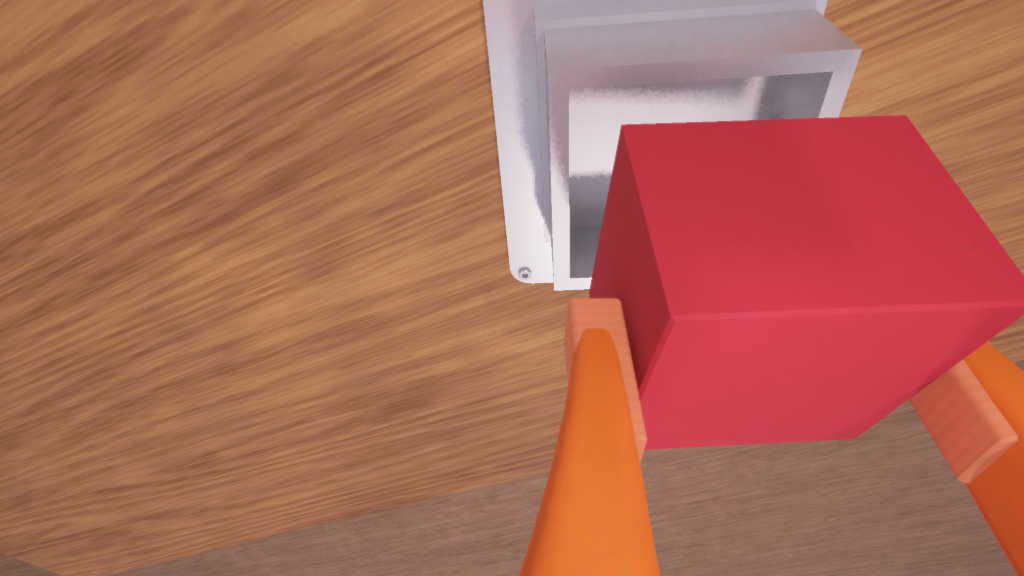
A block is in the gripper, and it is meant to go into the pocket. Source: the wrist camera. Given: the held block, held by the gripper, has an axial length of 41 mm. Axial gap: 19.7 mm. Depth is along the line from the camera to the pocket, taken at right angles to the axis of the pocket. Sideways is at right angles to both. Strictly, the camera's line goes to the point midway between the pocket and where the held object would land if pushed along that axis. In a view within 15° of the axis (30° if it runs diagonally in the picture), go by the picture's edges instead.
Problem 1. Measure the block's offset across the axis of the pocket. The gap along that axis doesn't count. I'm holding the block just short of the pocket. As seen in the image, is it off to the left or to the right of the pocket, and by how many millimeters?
To the right, 5.5 mm

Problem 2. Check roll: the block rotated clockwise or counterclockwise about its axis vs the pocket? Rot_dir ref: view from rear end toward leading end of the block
clockwise

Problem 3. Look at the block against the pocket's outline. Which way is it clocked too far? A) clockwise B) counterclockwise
A

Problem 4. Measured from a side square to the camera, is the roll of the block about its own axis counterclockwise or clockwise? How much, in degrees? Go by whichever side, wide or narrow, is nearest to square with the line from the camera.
clockwise, 29°

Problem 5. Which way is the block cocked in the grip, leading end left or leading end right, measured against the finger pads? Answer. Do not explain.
left

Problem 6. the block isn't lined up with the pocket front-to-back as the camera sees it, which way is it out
forward, toward the camera

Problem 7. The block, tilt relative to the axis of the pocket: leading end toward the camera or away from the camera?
toward

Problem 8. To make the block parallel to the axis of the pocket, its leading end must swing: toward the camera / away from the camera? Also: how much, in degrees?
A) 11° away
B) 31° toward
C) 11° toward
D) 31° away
A
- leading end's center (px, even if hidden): (720, 216)
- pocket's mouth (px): (681, 190)
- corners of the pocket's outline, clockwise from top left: (568, 89), (833, 71), (769, 268), (569, 278)
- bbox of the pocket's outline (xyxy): [568, 71, 833, 278]
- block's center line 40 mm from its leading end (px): (782, 387)
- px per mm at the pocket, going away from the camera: 3.2
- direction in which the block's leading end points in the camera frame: [-0.05, -0.81, 0.58]
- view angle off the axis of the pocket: 37°
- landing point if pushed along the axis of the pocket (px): (698, 167)
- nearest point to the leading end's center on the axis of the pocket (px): (700, 240)
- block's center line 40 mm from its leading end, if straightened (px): (785, 363)
